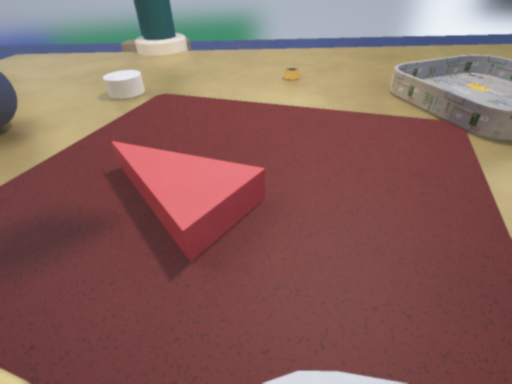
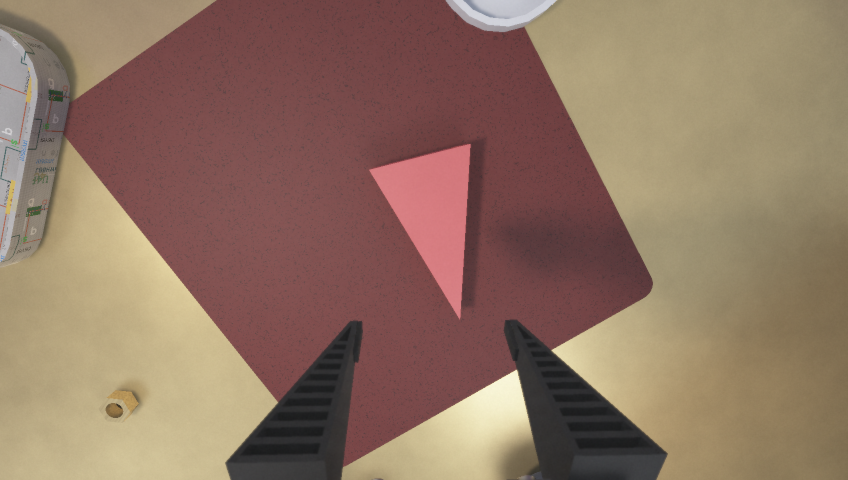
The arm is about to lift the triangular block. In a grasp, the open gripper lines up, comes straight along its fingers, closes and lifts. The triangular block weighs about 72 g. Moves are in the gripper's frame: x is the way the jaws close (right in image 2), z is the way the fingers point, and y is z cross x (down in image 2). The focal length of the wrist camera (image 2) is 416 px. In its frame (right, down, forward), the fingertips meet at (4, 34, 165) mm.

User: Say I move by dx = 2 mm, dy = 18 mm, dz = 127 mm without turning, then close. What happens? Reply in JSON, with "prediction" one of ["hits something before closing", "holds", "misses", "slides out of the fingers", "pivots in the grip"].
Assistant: {"prediction": "holds"}

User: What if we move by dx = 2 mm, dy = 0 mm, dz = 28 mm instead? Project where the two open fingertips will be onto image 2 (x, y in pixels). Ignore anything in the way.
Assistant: (372, 286) and (495, 285)

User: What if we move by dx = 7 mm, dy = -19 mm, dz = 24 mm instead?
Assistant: (383, 254) and (514, 253)

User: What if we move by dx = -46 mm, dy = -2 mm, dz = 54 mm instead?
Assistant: (279, 254) and (391, 254)

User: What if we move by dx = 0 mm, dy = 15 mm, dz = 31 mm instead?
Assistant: (370, 308) and (487, 307)

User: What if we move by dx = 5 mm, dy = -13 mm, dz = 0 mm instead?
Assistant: (373, 298) and (520, 297)

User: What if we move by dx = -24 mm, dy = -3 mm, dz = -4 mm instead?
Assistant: (296, 328) and (444, 326)

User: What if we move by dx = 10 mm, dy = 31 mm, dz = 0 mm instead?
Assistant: (389, 383) and (518, 381)

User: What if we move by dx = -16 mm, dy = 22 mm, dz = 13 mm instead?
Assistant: (332, 346) and (458, 345)
